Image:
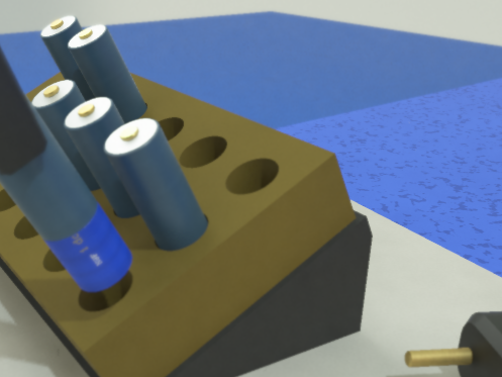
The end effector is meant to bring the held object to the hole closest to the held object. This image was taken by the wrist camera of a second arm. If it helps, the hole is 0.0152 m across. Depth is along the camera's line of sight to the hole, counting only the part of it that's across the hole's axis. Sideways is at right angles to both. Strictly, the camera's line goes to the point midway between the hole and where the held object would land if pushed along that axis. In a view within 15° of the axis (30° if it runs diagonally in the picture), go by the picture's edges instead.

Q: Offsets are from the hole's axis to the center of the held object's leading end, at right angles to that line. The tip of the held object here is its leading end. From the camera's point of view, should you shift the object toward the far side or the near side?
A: The far side

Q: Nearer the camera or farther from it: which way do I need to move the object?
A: Farther from it.

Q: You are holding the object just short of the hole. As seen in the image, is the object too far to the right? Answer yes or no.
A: Yes

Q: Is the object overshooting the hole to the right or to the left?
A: right

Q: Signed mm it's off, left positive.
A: -2.6 mm

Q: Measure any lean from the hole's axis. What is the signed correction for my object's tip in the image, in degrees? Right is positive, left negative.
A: -2°

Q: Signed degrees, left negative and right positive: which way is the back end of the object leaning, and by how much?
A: -2°

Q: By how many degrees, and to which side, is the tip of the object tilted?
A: 2° to the right
